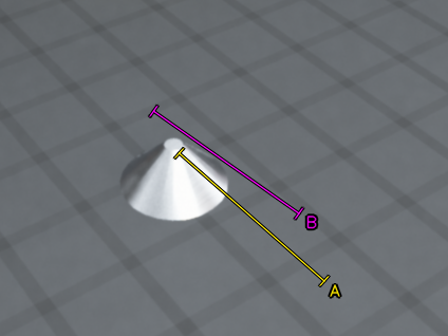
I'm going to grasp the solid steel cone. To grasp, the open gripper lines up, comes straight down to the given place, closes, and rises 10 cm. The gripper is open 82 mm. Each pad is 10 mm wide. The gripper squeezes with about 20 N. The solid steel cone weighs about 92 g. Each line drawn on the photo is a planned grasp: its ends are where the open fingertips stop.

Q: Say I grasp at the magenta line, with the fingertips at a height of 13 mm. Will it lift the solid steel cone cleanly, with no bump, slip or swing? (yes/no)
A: no
